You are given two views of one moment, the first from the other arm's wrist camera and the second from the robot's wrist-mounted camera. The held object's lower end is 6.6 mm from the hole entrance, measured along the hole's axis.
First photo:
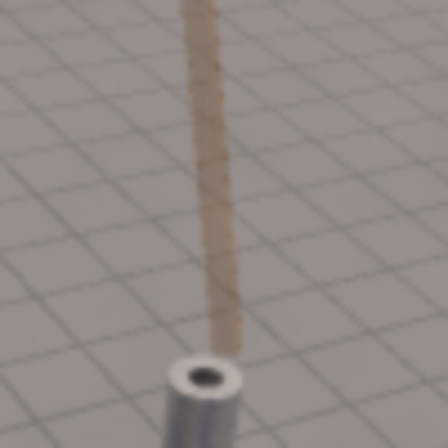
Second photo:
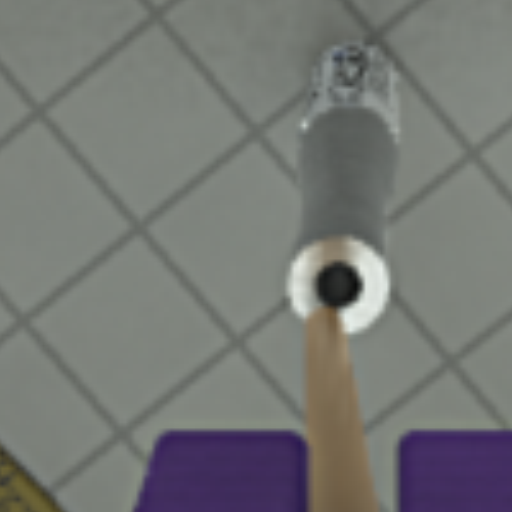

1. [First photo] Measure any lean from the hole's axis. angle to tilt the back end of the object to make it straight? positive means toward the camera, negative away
+3°
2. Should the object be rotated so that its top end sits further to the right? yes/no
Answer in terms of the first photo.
yes
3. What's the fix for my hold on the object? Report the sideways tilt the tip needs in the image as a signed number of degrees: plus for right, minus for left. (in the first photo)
-11°
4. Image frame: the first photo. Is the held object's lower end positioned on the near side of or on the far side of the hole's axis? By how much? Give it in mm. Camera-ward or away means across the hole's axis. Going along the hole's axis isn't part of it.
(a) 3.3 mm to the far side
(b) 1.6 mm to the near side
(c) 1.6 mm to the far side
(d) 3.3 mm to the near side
b
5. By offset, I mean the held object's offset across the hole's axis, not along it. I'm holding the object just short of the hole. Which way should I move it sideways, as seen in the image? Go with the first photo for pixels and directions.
Left.
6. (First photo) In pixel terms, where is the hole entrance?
[206, 377]
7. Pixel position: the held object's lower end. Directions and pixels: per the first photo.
[227, 349]
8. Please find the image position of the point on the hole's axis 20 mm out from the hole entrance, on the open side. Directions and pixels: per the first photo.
[220, 264]
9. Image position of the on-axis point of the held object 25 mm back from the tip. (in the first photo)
[214, 196]
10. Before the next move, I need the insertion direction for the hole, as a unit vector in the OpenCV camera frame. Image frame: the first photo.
[-0.10, 0.84, 0.54]
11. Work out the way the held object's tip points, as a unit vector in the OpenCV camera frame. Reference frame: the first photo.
[0.08, 0.87, 0.48]
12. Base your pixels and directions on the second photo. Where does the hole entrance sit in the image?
[338, 285]
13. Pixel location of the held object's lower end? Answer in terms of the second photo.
[324, 327]
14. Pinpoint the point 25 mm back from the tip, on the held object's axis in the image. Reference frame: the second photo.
[327, 361]
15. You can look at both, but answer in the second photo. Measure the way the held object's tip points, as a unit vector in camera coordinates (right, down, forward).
[-0.03, 0.05, 1.00]
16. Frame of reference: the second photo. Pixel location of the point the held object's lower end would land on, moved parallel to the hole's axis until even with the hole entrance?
[326, 309]
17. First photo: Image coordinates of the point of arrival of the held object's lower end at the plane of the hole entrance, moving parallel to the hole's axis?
[222, 385]
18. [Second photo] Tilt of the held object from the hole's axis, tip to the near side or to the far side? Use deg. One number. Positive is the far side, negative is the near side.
11
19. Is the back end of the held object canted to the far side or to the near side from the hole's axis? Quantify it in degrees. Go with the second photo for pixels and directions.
11 deg to the near side
